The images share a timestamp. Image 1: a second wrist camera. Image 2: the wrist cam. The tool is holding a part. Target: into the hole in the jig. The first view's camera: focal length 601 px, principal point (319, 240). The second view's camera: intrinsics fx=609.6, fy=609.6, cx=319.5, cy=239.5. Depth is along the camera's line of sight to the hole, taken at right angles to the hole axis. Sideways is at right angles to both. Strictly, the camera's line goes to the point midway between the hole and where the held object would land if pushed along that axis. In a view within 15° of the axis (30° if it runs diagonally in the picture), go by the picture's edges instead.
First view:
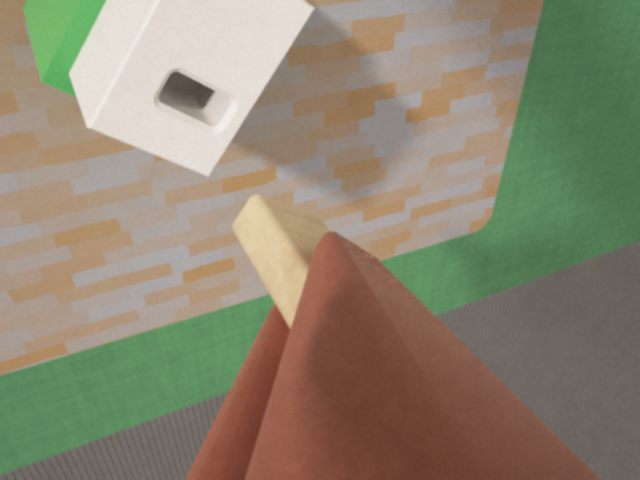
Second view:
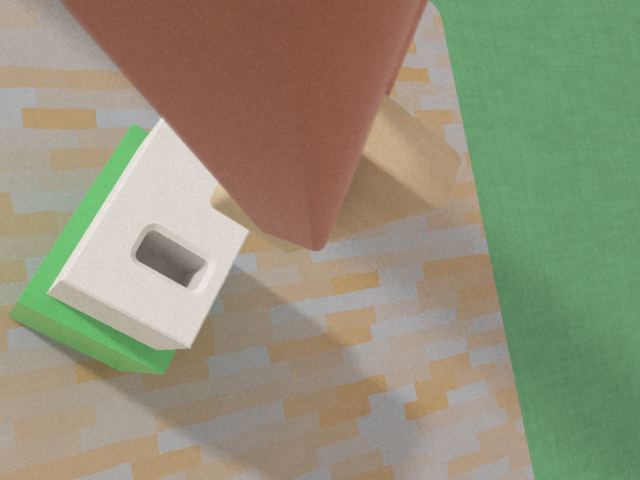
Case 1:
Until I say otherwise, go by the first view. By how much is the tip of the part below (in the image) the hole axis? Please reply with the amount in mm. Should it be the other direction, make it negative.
-1.0
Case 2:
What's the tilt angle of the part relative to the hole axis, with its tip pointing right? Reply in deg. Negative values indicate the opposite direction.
0
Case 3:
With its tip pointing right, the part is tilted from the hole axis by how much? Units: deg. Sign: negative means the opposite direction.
0
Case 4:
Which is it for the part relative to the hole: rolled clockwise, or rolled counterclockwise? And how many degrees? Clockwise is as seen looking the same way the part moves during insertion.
0°
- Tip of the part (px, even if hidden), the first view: (278, 223)
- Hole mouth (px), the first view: (197, 102)
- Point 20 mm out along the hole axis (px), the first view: (215, 129)
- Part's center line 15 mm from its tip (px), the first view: (303, 260)
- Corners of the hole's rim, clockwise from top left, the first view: (174, 71), (235, 102), (217, 131), (156, 102)
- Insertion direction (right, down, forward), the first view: [-0.42, -0.57, 0.70]
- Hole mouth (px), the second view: (174, 259)
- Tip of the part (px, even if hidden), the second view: (259, 210)
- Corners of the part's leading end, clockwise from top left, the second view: (229, 166), (307, 217), (289, 254), (208, 203)
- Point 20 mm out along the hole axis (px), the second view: (192, 250)
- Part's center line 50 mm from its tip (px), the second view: (386, 150)
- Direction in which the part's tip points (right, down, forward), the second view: [-0.49, 0.15, 0.86]
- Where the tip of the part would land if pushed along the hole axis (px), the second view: (172, 257)
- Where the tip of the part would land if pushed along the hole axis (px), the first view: (195, 100)
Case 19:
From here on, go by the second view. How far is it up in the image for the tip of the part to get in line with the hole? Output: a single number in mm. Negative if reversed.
-1.1
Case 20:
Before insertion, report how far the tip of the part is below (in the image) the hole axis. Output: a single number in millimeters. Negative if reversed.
-1.1
